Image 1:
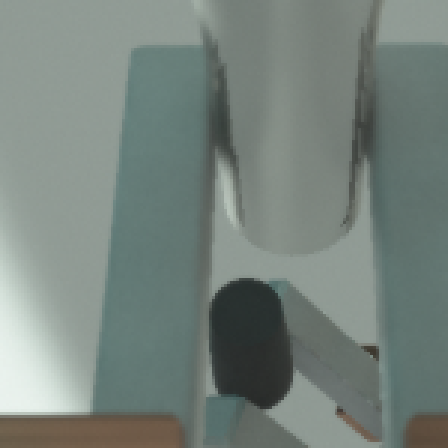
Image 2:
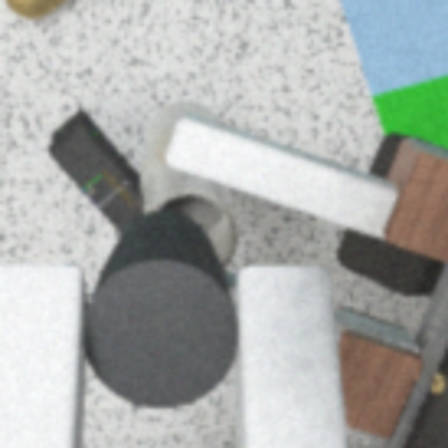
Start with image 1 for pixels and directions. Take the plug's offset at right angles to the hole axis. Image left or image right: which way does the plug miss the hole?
Image left
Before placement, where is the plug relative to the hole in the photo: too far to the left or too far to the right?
It's too far to the left.
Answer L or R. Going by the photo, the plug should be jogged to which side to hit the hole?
R
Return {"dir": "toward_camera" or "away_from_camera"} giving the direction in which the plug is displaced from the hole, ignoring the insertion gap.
{"dir": "away_from_camera"}
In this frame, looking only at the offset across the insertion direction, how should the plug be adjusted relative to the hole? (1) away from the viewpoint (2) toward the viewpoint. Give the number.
2
